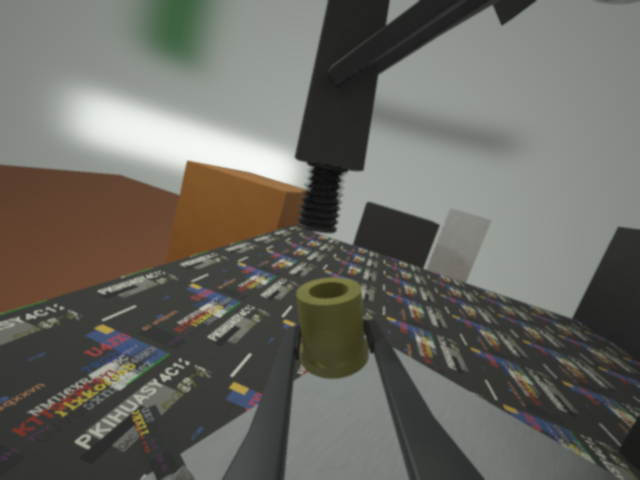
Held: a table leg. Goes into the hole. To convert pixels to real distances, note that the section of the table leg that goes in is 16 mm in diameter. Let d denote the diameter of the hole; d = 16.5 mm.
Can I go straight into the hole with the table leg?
No. Swing the table leg's tail end 16° to the left and 2° toward the viewer, pivoting on its tip. Move the table leg 3 mm to the right and 3 mm away from the viewer. Then guide it straight in.
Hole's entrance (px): [328, 289]
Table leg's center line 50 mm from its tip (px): [342, 88]
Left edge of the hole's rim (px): [308, 291]
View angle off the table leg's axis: 80°
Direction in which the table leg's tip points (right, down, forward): [-0.18, 0.96, 0.20]
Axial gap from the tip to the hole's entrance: 27 mm
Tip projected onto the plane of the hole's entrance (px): [322, 293]
